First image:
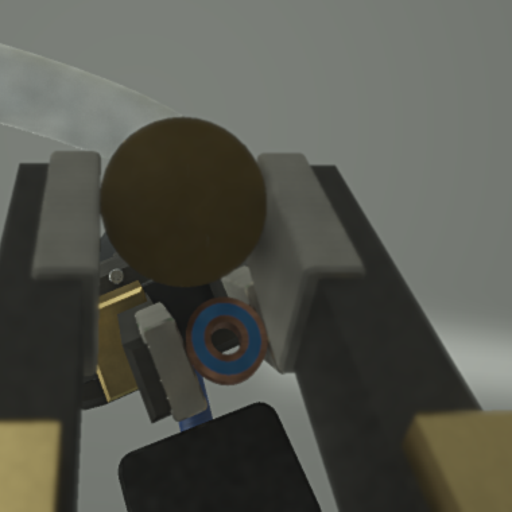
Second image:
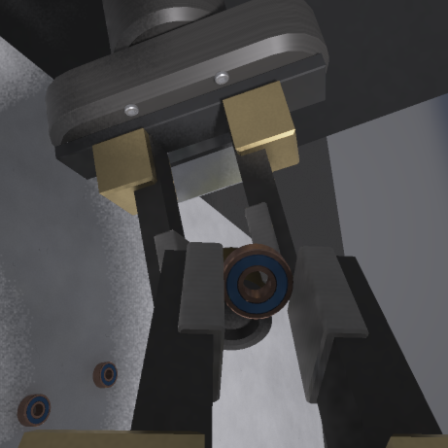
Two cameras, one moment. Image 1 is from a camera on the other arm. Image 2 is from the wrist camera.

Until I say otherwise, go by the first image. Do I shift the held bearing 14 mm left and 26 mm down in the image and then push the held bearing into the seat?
No. That move goes the wrong way. Swing the held bearing's back end 7° left and 21° up in the image, pivoting on its leading end. Shift the held bearing 14 mm left and 26 mm up in the image. Then slide it straight in.
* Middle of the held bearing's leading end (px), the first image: [226, 337]
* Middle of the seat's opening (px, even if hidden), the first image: [166, 205]
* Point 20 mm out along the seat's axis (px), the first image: [156, 209]
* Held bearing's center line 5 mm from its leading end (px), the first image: [224, 342]
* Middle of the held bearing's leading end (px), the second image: [254, 277]
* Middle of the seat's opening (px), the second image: [232, 323]
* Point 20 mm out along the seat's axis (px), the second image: [235, 378]
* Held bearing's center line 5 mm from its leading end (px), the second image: [256, 283]
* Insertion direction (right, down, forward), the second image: [-0.02, -0.54, 0.84]
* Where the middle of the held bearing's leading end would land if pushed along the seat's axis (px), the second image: [250, 244]
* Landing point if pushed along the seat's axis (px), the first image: [242, 352]

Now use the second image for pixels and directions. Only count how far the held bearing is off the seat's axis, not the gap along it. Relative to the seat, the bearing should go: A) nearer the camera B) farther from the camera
B

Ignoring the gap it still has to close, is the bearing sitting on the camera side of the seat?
Yes

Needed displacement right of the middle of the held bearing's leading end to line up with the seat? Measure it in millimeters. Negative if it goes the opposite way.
-7

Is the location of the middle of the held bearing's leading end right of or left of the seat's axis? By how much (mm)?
Right, 7 mm

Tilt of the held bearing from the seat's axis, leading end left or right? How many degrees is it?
Left, 2°
